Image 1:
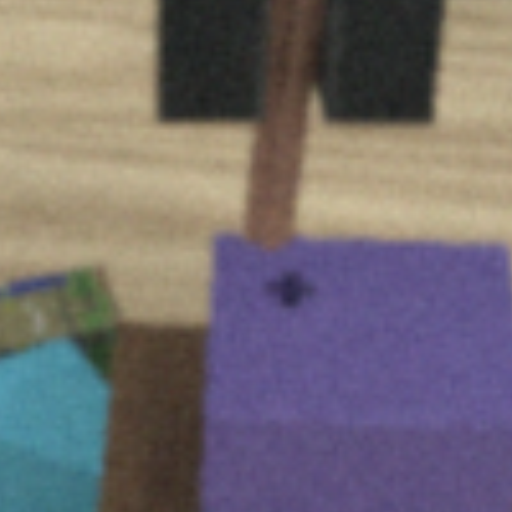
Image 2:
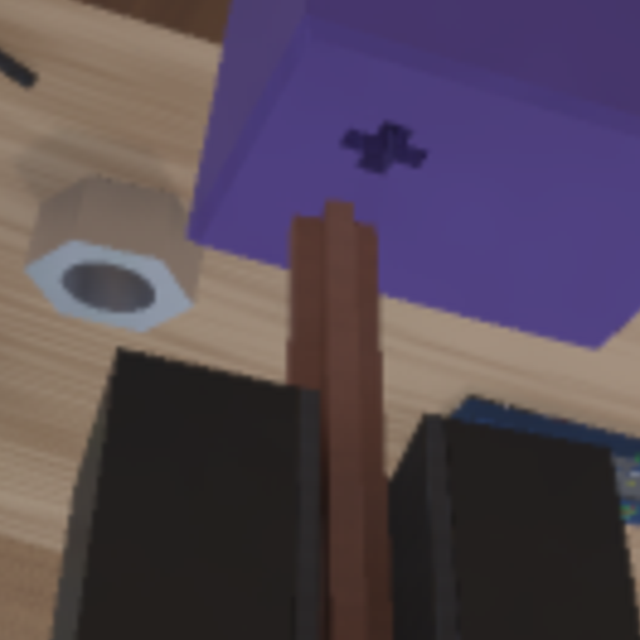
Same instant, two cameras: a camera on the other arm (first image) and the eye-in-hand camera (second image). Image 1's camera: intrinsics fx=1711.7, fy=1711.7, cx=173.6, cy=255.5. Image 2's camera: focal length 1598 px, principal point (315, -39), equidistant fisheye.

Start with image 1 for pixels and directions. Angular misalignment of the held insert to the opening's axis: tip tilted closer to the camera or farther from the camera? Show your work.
Tip at (267, 238)
30 mm back along its center line: (288, 67)
If it were straight, that would be at (276, 87)
The difference has a component of 24.1 px farther from the camera
At about 4.33 px/mm, that's 24.1 / 4.33 = 5.6 mm
Its tail end leans asin(5.6 / 30) = 11° that way, so its tip points closer to the camera
Final answer: closer
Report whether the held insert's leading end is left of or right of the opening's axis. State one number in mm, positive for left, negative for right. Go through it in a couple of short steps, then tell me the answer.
Tip at (267, 238), opening at (290, 289)
Gap along the axis ≈ 10.6 mm
Pushed straight in, it lands at (264, 286)
Its miss has a component of 25.9 px left
Scale that way ≈ 6.27 px/mm
Offset = 25.9 / 6.27 = 4.1 mm
Final answer: 4.1
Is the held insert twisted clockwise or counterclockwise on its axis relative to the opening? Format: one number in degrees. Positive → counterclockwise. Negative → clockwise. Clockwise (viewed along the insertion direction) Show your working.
Across its tip, its midline runs from (243, 238) to (290, 238)
Matched to the opening, that would run from (243, 236) to (291, 240)
So it's rolled about 9° counterclockwise
Final answer: 9
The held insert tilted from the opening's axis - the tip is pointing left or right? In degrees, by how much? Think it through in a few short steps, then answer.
Tip at (267, 238)
30 mm back along its center line: (288, 67)
If it were straight, that would be at (276, 87)
The difference has a component of 10.4 px right
At about 6.93 px/mm, that's 10.4 / 6.93 = 1.5 mm
Its tail end leans asin(1.5 / 30) = 3° that way, so its tip points left
Final answer: left, 3°
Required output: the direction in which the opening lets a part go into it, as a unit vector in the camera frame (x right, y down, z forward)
[-0.01, 0.71, 0.70]
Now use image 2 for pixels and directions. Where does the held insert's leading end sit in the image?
(332, 227)
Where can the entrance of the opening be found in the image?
(384, 148)
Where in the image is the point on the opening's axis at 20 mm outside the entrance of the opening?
(364, 331)
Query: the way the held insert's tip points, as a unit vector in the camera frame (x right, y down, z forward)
[0.00, -0.61, 0.79]
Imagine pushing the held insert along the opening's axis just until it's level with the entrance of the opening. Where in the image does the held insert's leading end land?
(344, 134)
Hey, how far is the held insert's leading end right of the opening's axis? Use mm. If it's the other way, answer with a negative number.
-3.8
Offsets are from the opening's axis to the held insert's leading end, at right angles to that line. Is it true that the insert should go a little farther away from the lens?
Yes
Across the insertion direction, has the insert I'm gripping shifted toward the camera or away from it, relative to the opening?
It has shifted toward the camera.
